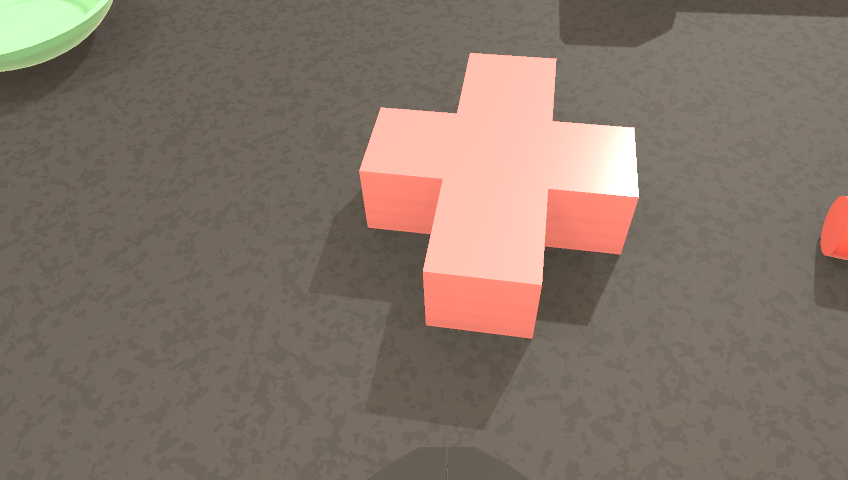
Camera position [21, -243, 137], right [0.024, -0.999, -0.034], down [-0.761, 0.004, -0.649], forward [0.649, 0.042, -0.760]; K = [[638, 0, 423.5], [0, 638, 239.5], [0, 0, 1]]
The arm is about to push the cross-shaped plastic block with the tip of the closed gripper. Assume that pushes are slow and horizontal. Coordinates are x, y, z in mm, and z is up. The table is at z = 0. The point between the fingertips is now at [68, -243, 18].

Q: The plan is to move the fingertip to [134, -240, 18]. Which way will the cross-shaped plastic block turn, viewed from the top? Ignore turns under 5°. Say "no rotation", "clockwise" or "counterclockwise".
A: clockwise

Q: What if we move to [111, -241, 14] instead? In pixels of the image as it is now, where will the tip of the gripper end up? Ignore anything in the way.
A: [440, 285]

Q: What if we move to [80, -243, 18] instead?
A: [447, 400]

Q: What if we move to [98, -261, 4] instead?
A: [527, 356]

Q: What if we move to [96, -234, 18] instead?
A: [407, 331]

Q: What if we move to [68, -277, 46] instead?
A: [668, 387]
